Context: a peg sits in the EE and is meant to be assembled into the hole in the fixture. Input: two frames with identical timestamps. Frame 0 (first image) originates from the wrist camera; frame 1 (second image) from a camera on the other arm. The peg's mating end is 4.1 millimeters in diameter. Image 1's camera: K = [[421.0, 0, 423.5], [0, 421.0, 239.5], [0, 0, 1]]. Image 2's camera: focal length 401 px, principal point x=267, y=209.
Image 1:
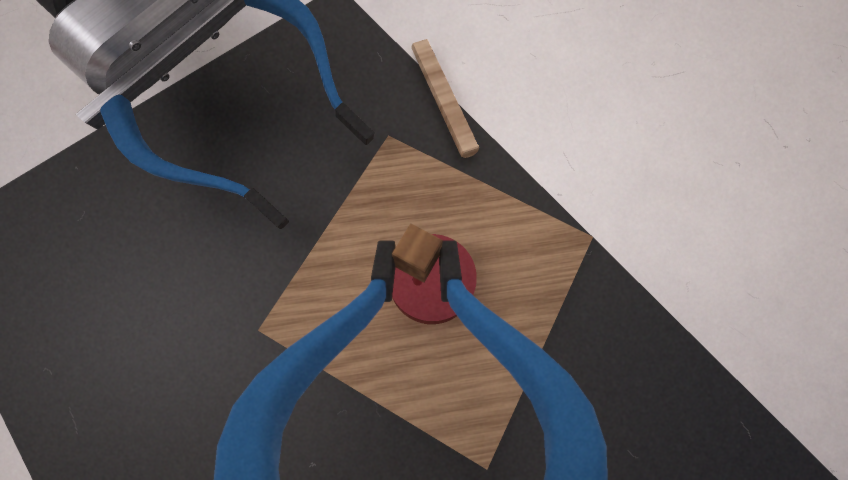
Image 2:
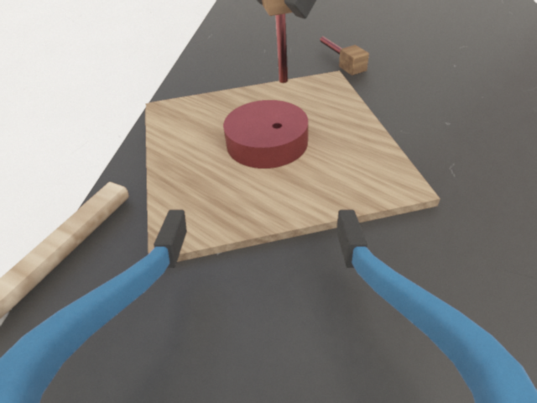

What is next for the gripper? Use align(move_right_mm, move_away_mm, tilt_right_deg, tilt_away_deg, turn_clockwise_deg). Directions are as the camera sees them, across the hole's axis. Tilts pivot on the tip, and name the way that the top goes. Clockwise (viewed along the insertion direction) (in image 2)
align(-4.0, -3.8, 1, 0, 0)
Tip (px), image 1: x=417, y=280
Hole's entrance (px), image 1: x=417, y=279
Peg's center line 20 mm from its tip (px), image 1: x=417, y=268
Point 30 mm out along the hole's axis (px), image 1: x=417, y=262
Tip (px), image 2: x=283, y=81
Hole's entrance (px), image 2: x=277, y=125
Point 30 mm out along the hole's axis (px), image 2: x=274, y=67
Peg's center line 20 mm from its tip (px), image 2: x=281, y=37
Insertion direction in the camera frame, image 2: [0.06, 0.70, 0.71]
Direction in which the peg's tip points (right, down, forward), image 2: [0.07, 0.70, 0.71]
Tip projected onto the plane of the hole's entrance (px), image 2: x=284, y=121
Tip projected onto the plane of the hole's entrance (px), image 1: x=418, y=290
